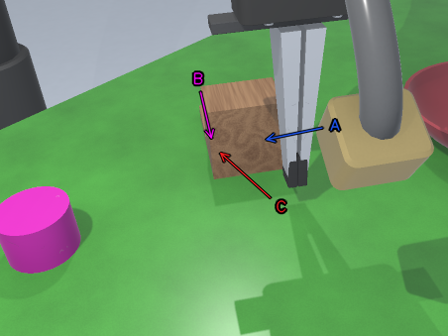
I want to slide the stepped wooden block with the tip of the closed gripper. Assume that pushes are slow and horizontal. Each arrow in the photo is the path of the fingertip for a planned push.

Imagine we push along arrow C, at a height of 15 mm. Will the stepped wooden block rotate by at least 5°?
Yes.
